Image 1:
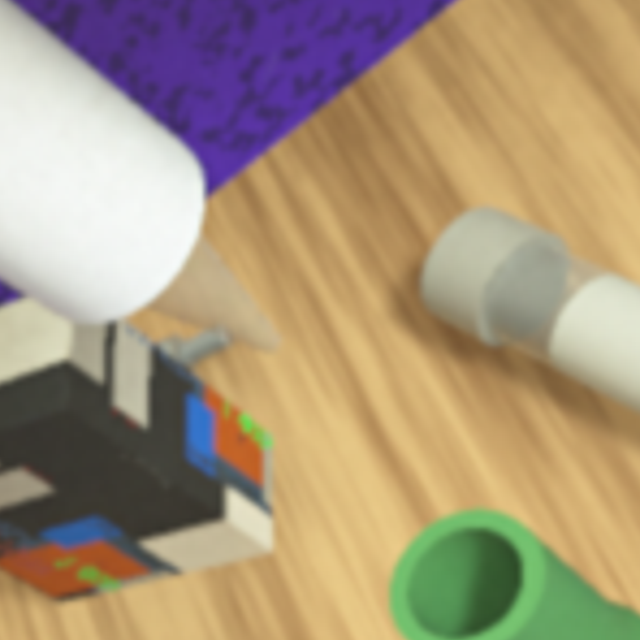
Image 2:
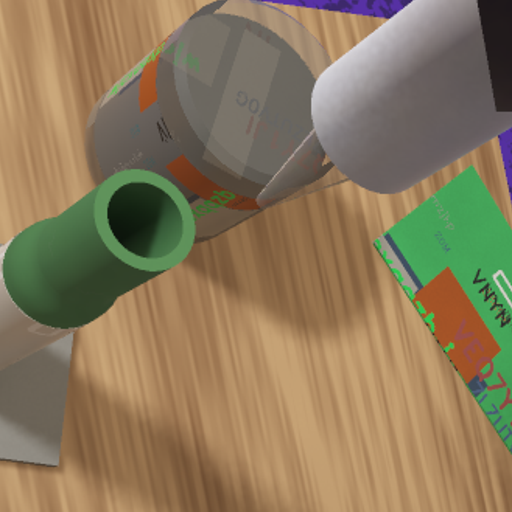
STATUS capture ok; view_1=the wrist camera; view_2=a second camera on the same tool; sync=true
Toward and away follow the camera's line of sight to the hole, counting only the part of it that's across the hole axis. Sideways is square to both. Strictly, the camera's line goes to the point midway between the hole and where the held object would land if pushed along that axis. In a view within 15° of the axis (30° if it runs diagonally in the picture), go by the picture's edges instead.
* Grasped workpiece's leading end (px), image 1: [271, 342]
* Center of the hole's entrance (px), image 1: [464, 583]
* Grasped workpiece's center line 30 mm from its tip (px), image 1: [87, 207]
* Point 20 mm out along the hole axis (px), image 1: [379, 516]
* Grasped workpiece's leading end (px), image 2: [262, 202]
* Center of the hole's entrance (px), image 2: [146, 220]
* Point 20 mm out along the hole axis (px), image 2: [201, 184]
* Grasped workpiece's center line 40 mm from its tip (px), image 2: [443, 78]
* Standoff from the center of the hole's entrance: 41.3 mm
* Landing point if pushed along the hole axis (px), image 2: [137, 273]
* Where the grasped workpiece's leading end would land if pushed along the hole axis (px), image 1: [458, 504]
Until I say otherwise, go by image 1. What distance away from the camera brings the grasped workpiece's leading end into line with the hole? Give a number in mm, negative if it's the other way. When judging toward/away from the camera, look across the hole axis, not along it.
-7.5
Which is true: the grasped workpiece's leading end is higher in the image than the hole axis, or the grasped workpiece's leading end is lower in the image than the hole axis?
Higher
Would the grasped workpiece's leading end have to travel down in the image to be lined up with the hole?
Yes
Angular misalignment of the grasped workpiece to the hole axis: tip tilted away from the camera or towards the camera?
Away
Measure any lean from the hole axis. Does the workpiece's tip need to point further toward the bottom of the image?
Yes
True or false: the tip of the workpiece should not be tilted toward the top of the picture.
True
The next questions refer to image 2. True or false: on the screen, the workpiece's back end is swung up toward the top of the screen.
True
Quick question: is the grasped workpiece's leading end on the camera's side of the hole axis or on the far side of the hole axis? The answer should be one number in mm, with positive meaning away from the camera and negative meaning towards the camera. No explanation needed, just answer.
-7.1
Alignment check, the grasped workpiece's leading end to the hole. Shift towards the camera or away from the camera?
Away
